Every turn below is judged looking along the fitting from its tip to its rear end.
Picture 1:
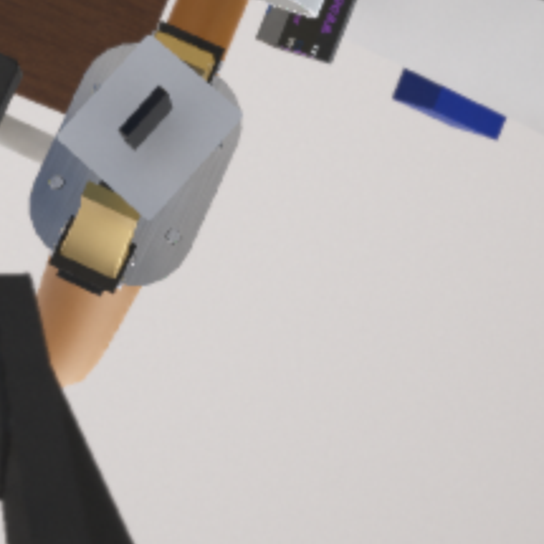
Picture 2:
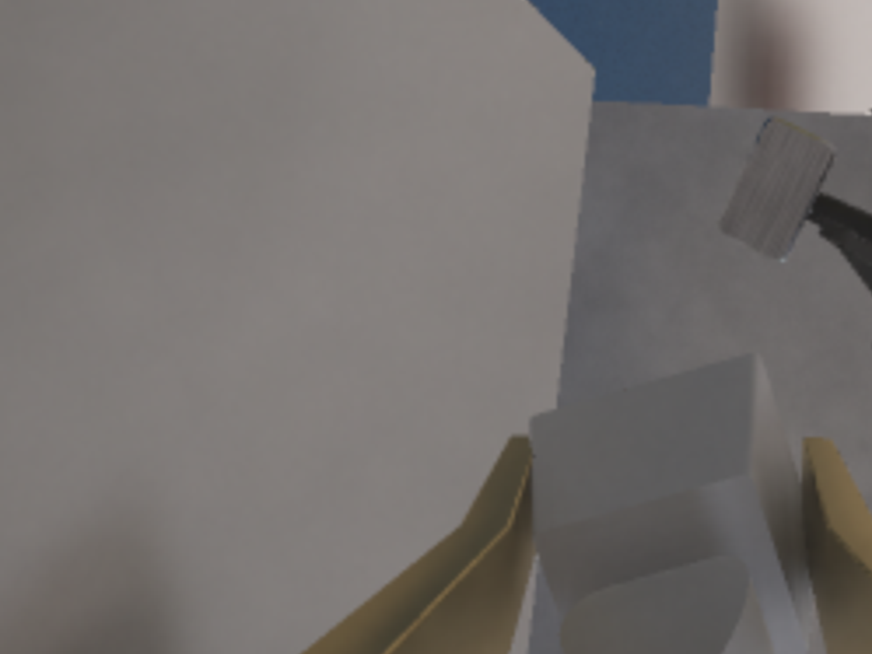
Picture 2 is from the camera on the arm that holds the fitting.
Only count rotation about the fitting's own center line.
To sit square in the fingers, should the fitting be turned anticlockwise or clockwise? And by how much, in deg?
anticlockwise, 17.7 degrees

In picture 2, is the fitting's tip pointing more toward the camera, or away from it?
away

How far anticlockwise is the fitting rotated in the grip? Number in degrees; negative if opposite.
-17.7
